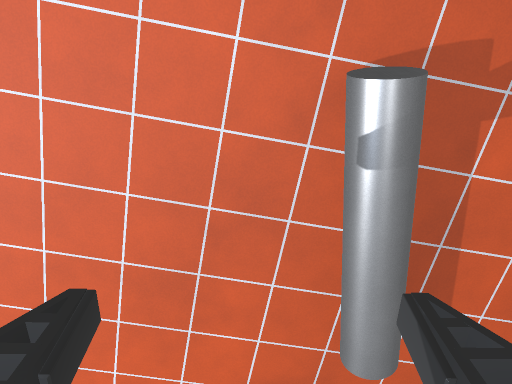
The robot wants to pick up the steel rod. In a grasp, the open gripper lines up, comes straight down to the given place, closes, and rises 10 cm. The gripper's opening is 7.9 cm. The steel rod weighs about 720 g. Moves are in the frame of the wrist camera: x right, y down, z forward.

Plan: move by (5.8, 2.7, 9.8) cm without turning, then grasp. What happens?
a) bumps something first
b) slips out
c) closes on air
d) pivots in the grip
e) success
d

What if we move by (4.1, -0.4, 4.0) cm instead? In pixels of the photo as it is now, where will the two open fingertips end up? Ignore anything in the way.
(255, 261) and (473, 264)

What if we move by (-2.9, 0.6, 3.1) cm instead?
(45, 297) and (280, 300)

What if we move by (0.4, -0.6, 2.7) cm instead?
(143, 264) and (384, 268)

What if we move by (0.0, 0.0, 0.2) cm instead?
(101, 302) and (396, 306)

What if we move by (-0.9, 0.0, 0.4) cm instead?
(72, 300) and (362, 304)
